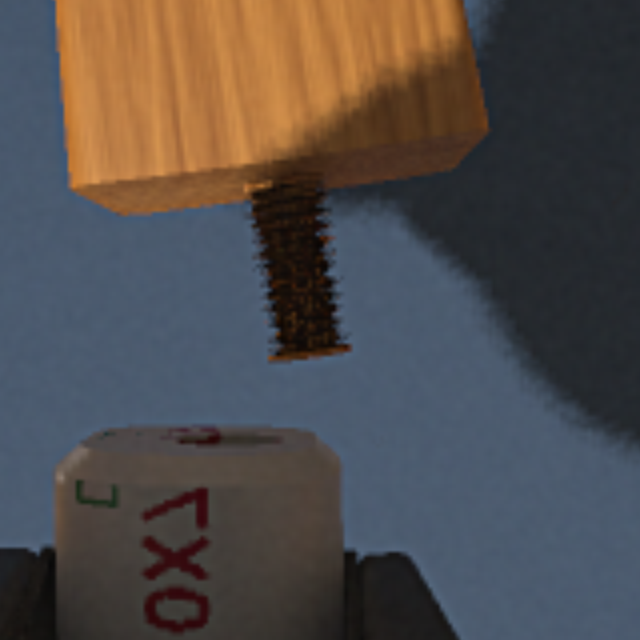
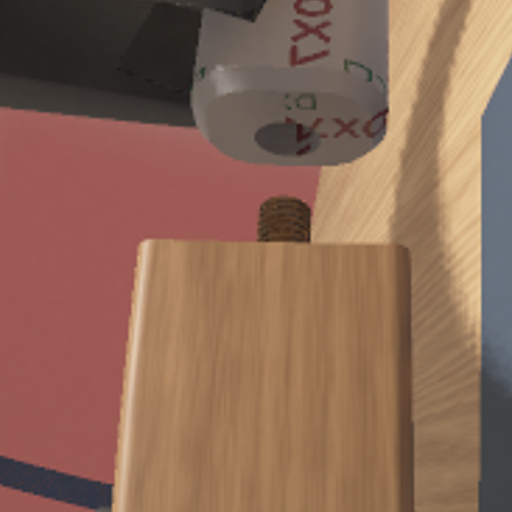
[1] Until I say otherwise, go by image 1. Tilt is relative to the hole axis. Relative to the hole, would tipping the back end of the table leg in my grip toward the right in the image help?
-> Yes
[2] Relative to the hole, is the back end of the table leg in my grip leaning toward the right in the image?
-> No
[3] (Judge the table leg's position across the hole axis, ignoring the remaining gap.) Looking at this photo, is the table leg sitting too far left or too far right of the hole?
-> It's sitting too far right.
